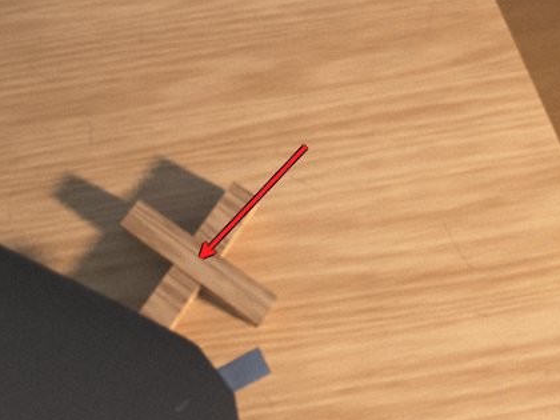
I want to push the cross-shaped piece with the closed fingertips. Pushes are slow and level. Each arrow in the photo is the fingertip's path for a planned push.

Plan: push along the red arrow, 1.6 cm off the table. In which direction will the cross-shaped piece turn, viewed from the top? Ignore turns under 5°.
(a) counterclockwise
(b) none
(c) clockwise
b
